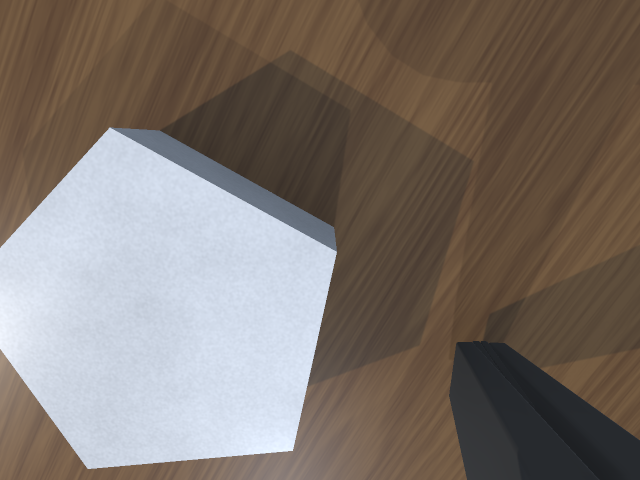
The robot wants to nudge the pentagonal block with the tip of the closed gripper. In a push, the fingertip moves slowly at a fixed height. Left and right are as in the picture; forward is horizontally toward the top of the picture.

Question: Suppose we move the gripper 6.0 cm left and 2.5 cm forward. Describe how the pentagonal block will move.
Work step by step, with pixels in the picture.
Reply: The push goes from (475, 368) to (239, 277).
In the picture, it goes mostly left.
The center of mass is at (177, 307). Projected to the push's height, it's at (185, 298).
The push's line passes above the center of mass.
Pushing left, above the center of mass, turns it counterclockwise.
Answer: It slides, and turns counterclockwise by about 10° (seen from above).

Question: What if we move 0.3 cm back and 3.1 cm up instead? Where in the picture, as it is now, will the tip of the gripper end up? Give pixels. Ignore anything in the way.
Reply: (537, 476)

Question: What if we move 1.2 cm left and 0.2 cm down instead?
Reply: (428, 364)
